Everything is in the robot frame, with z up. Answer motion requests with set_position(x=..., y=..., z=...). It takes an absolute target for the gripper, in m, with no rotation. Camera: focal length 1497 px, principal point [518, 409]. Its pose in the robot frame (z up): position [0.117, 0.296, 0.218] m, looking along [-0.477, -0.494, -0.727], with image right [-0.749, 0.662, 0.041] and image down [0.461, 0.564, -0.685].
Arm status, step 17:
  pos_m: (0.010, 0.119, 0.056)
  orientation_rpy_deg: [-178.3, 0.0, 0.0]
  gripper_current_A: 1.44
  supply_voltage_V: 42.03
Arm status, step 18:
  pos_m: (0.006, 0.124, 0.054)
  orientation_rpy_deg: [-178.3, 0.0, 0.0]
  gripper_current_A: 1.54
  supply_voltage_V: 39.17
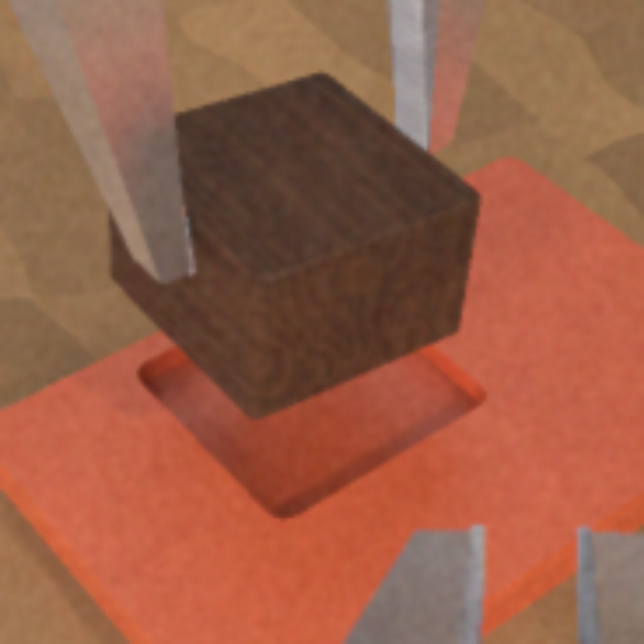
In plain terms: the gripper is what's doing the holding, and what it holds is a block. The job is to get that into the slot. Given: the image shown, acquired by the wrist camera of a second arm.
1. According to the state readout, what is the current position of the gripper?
(0.006, 0.124, 0.054)
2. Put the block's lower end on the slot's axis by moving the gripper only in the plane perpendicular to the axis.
set_position(x=0.004, y=0.127, z=0.054)
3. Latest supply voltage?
39.17 V
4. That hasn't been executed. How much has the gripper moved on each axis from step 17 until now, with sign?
(-0.004, 0.005, -0.002)
